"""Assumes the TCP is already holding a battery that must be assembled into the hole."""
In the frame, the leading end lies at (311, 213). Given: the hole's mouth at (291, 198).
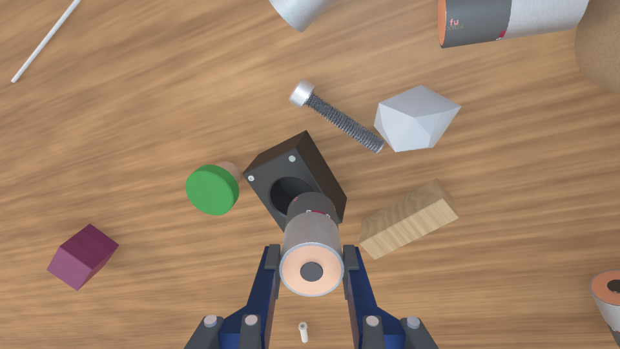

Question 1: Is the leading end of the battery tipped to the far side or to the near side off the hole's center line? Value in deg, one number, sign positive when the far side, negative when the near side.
11

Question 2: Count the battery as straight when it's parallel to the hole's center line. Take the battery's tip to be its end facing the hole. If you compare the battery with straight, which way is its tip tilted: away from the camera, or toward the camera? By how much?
Away from the camera, 11 degrees

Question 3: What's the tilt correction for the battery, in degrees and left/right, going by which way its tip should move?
8° right

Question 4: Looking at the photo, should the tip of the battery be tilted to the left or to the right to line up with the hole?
To the right.

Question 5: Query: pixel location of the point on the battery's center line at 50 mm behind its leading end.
(311, 257)

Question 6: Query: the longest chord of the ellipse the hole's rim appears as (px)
47 px

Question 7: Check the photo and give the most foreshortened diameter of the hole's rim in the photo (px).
38 px

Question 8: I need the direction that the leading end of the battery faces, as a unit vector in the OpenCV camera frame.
[0.00, -0.36, 0.93]

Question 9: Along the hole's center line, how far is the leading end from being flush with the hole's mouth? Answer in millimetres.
12 mm

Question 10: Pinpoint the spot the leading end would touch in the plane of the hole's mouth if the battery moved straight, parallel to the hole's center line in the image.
(315, 203)

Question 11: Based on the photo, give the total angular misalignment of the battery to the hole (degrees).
14 degrees
